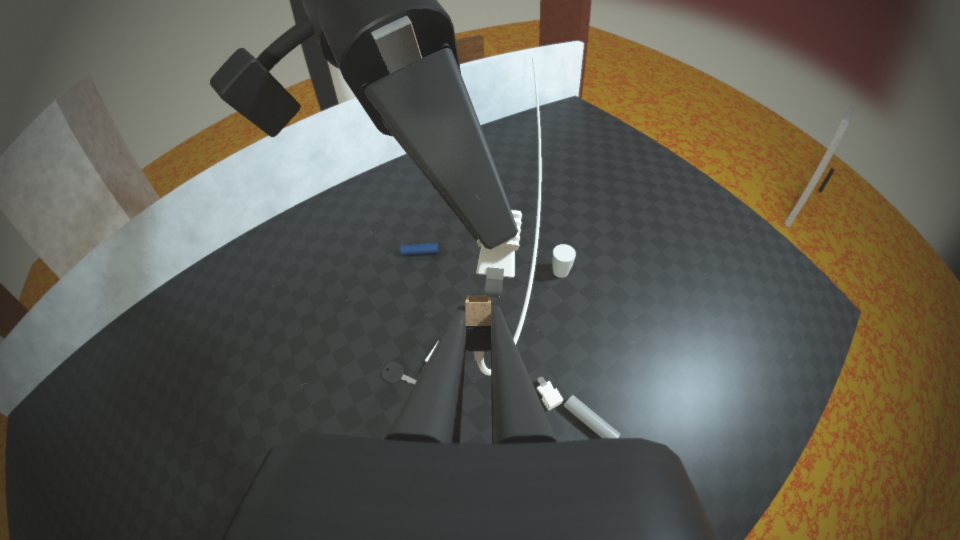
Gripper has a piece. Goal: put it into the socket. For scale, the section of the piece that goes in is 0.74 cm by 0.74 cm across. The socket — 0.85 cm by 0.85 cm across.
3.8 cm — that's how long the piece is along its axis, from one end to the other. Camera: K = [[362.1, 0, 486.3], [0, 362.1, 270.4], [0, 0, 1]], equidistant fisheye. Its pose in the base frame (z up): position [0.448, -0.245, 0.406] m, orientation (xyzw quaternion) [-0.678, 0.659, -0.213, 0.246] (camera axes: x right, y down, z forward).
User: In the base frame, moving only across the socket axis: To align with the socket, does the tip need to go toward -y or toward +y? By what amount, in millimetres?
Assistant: +y, 6.6 mm
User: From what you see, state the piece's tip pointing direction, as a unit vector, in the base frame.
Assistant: [-0.84, 0.08, -0.54]
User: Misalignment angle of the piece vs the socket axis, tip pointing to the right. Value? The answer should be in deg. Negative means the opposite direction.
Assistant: -6
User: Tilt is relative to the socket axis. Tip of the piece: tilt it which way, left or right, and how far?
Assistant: 6° to the right
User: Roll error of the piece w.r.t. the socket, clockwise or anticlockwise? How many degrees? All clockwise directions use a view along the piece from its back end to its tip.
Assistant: Hard to tell from this view: probably between 17° clockwise and 11° anticlockwise. I'd look again from closer, or from another side.
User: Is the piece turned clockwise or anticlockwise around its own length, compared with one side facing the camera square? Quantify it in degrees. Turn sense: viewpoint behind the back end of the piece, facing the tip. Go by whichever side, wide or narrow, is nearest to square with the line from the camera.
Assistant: Can't tell exactly from this view: probably between 25° clockwise and 3° anticlockwise. I'd look again from closer, or from another side.
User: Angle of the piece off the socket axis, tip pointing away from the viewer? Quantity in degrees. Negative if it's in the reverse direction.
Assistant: -17
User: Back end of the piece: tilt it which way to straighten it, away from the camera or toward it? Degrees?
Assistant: Toward the camera, 17°
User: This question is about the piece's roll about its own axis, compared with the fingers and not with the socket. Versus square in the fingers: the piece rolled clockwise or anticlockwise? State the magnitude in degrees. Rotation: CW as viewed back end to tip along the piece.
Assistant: Unclear from this view: somewhere between 13° clockwise and 15° anticlockwise. A closer look or another angle would help.
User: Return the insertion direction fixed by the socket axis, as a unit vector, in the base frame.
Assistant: [-0.65, 0.00, -0.76]
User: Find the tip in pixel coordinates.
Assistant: (492, 297)
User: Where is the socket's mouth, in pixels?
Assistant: (478, 299)
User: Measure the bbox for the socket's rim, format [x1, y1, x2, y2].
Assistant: [468, 296, 487, 301]
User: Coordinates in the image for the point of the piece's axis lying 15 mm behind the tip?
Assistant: (496, 263)
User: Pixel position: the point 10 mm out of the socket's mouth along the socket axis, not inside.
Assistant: (478, 277)
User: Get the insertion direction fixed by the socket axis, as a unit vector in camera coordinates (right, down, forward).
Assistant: [0.00, 0.98, 0.20]
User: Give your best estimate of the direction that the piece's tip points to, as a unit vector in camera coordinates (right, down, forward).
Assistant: [-0.10, 0.99, -0.09]
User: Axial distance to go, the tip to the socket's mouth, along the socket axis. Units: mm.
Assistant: 1.3 mm
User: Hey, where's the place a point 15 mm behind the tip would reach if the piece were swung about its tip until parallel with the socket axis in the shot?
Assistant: (493, 264)
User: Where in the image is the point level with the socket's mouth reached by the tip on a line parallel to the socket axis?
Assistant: (492, 300)
